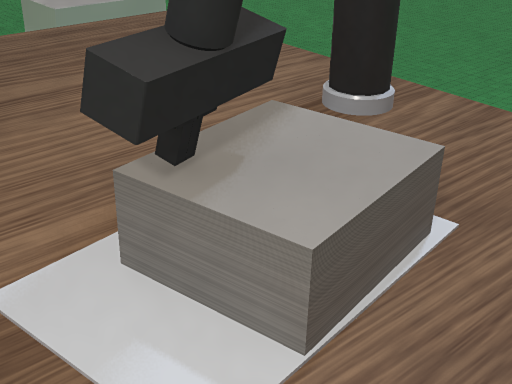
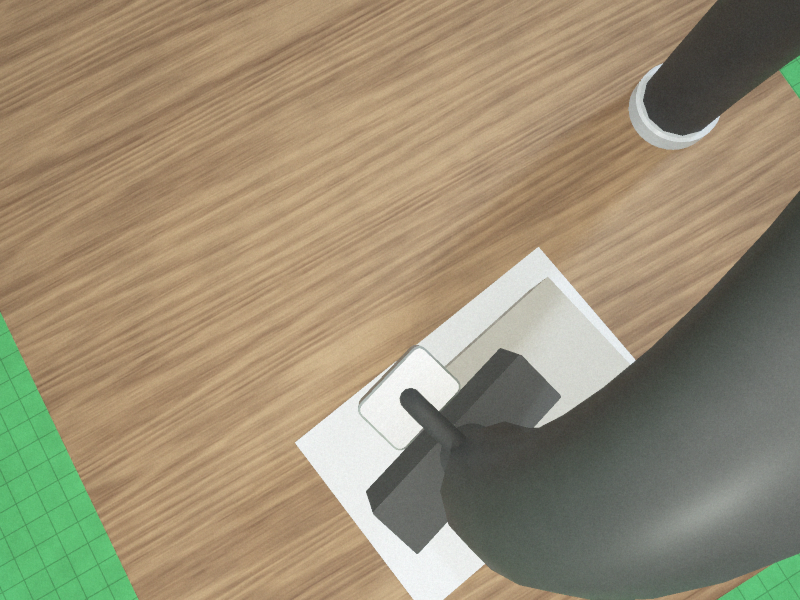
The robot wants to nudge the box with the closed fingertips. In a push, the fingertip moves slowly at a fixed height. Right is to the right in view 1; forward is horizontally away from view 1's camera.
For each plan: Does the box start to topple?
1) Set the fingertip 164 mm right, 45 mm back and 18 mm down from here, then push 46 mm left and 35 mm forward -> No
